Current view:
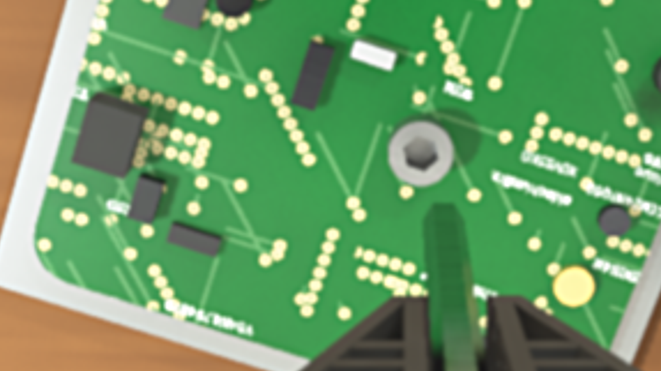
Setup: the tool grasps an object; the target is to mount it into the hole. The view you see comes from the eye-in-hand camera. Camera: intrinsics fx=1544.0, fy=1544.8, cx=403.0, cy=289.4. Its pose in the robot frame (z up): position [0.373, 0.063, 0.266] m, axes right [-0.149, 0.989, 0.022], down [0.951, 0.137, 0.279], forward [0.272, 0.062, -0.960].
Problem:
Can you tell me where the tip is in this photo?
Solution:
(443, 219)
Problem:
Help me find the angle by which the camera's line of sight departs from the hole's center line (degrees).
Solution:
11
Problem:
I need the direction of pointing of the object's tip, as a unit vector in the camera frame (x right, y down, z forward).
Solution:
[0.00, -0.29, 0.96]
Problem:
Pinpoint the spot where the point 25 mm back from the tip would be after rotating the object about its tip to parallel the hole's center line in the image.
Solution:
(453, 268)
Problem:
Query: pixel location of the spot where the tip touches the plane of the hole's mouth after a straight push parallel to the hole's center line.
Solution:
(430, 156)
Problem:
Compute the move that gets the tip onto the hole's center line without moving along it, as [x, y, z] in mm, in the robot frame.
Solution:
[-0.2, -1.6, 0.0]
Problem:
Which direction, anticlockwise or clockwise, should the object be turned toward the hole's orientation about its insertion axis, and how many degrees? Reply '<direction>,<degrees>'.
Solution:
clockwise,19
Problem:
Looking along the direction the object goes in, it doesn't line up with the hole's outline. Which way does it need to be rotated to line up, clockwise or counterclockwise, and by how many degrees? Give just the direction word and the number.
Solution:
clockwise 19
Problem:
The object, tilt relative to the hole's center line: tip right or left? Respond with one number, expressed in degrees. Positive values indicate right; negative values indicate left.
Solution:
+1
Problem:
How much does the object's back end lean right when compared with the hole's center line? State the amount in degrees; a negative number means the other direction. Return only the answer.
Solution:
-1
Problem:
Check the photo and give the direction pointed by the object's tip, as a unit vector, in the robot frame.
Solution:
[-0.01, 0.02, -1.00]
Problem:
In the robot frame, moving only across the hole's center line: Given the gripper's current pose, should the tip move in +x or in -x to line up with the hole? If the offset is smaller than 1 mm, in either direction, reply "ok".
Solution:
ok
